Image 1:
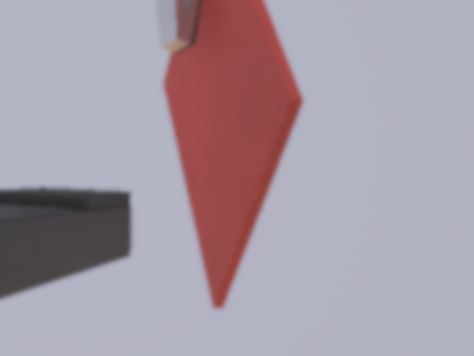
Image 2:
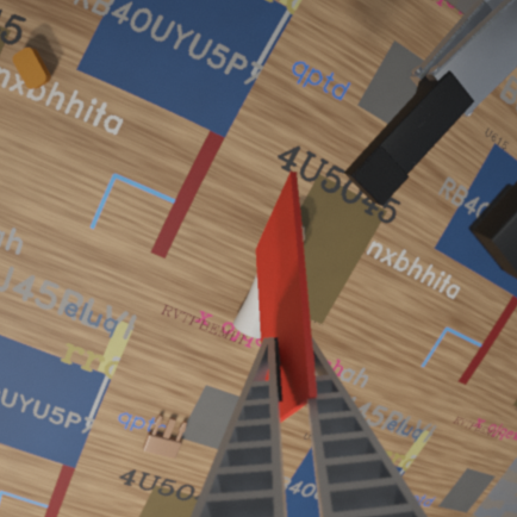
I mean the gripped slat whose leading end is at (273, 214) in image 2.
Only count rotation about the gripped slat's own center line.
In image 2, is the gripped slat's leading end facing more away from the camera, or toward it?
away

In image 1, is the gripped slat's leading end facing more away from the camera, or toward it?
toward

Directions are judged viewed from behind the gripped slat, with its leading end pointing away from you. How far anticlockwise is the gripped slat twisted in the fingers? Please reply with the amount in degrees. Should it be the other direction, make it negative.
-16

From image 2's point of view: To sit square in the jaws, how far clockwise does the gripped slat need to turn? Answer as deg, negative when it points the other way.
-16
